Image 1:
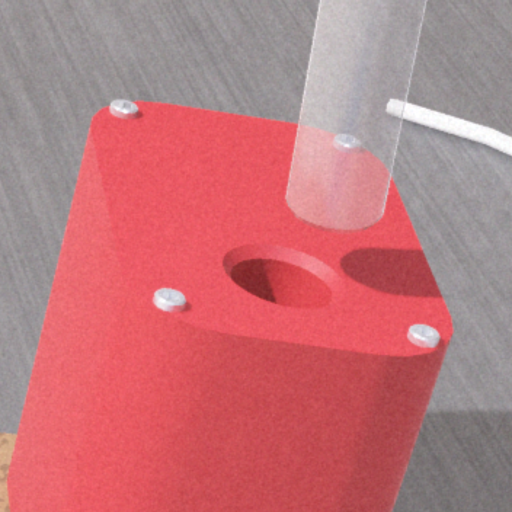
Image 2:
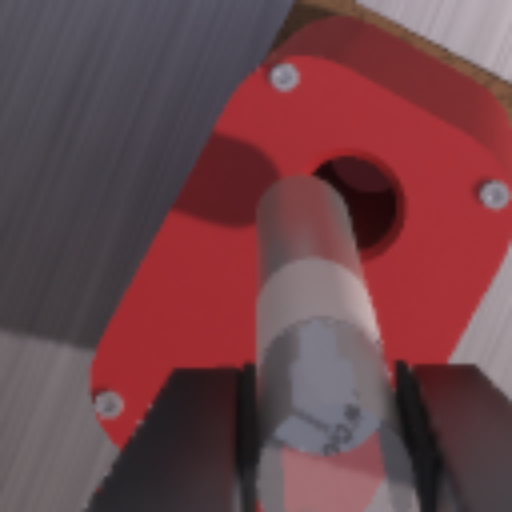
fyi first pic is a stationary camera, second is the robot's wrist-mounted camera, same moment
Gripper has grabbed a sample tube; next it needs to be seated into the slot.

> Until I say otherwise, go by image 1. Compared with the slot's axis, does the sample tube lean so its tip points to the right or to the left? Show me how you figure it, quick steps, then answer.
Tip at (333,209)
20 mm back along its center line: (359,74)
If it were straight, that would be at (375,71)
The difference has a component of 14.6 px to the left
At about 7.94 px/mm, that's 14.6 / 7.94 = 1.8 mm
Its back end leans asin(1.8 / 20) = 5° that way, so its tip points to the right
Answer: Right
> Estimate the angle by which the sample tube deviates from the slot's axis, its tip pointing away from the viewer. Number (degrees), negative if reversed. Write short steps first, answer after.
If it were straight, the sample tube would be seen about 65° from end-on
It's seen about 60° from end-on
Its back end leans 65 - 60 = 5° toward the viewer, so its tip points away from the viewer
Answer: 5
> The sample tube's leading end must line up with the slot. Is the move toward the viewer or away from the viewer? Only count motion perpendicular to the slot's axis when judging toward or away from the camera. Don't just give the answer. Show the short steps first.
Image 1: tip at (333,209), slot at (284,275)
Image 2: tip at (301,219), slot at (347,206)
Let g be the gap along the axis, d the offset away from image 1's camera, and s the offset to the right in image 1
s ≈ 3.8 mm
In image 1 it looks 10.1 mm out along the axis: 0.89 g + 0.45 d = 10.1
In image 2 it looks 4.3 mm out along the axis: 0.21 g + 0.9 d - 0.38 s = 4.3
Solving: g = 9.2 mm, d = 4.2 mm
Answer: Toward
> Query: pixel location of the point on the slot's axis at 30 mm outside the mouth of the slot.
(344,69)
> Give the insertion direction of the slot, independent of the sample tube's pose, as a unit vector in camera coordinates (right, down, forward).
[-0.20, 0.82, 0.53]
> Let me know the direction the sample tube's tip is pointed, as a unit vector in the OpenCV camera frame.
[-0.09, 0.80, 0.60]
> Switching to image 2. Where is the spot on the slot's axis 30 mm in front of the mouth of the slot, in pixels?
(328,251)
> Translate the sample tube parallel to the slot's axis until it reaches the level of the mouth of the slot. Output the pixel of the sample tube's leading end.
(308,207)
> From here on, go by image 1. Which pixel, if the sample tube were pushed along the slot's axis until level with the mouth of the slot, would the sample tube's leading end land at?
(315,269)
